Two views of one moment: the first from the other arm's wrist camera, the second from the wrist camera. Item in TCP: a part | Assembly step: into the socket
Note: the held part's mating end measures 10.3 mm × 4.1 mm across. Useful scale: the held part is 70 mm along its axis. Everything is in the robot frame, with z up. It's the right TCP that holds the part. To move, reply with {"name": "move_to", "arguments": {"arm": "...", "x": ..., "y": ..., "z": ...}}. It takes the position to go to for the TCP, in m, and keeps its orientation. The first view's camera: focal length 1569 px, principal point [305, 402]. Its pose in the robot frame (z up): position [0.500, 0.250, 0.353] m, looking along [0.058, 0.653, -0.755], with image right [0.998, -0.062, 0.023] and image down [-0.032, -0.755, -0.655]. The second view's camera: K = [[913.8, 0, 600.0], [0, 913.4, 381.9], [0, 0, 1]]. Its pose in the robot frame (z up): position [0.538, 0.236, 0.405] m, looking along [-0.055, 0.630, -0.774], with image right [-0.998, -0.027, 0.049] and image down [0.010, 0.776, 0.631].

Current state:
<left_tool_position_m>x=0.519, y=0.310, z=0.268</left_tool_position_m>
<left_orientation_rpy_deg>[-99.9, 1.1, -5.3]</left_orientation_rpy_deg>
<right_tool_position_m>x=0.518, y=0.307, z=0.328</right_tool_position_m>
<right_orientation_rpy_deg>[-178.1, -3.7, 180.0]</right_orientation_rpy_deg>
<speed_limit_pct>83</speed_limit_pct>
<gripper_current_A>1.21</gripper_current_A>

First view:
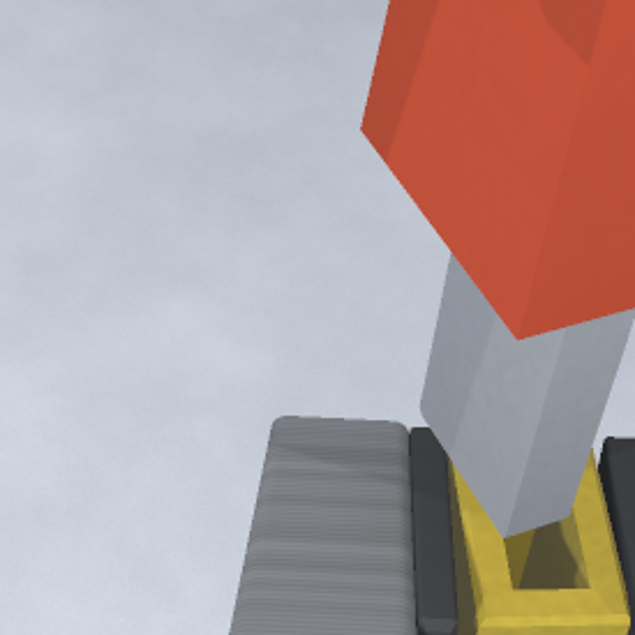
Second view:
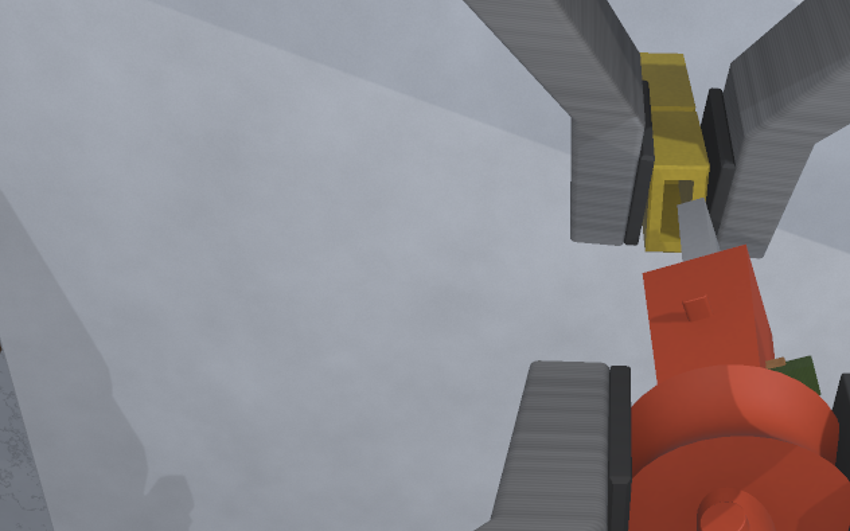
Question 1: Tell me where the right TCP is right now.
x=0.518, y=0.307, z=0.328
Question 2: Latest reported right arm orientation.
[-178.1, -3.7, 180.0]
